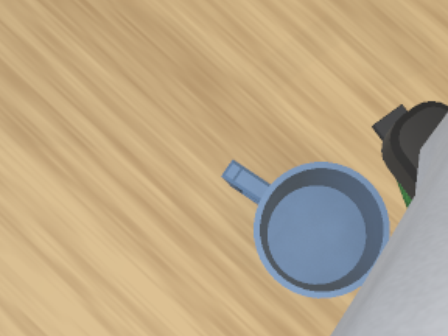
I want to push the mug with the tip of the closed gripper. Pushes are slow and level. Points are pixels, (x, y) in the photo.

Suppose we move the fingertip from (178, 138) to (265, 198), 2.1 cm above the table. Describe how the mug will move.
It slides along with almost no turn.
